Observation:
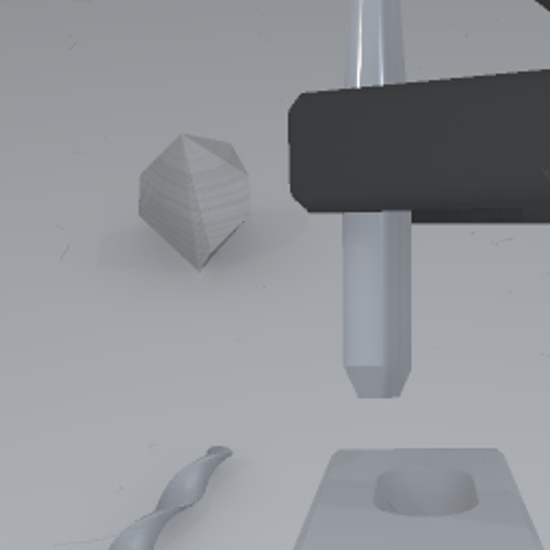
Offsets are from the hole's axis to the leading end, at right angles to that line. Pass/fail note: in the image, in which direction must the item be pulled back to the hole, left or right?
Right

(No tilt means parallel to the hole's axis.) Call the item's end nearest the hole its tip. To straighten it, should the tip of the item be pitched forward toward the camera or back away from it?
The tip should be pitched back away from the camera.

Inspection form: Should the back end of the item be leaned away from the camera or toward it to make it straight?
The back end should be leaned 9° toward the camera.

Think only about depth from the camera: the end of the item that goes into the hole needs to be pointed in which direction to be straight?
Away from the camera

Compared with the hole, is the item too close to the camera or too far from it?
Too far

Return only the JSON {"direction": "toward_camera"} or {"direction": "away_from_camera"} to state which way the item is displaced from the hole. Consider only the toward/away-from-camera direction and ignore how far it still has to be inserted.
{"direction": "away_from_camera"}

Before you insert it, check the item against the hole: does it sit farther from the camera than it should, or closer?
Farther
